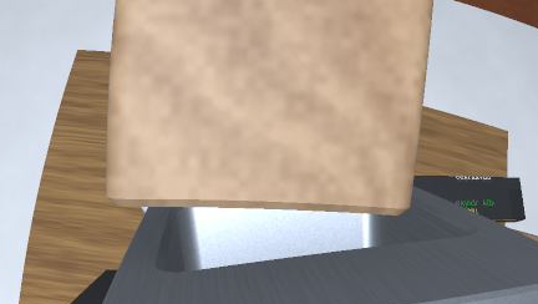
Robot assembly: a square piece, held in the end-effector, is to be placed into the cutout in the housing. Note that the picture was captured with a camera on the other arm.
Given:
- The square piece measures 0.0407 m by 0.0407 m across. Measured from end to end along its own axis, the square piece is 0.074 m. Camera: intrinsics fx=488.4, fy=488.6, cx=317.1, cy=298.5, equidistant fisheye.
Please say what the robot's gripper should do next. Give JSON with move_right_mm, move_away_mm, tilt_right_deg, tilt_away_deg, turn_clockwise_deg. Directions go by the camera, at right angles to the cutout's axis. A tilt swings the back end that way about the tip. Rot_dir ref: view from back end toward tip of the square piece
{"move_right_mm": 7.7, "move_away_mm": -1.4, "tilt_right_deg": -9, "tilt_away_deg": -1, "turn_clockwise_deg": 0}
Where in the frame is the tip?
(250, 186)
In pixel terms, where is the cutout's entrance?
(299, 212)
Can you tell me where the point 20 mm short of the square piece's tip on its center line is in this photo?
(259, 64)
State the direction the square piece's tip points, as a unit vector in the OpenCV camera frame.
[-0.09, 0.93, 0.36]
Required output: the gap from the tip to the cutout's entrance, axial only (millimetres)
4.9 mm
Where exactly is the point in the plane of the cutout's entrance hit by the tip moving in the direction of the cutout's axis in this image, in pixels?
(253, 215)
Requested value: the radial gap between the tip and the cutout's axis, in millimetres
7.8 mm
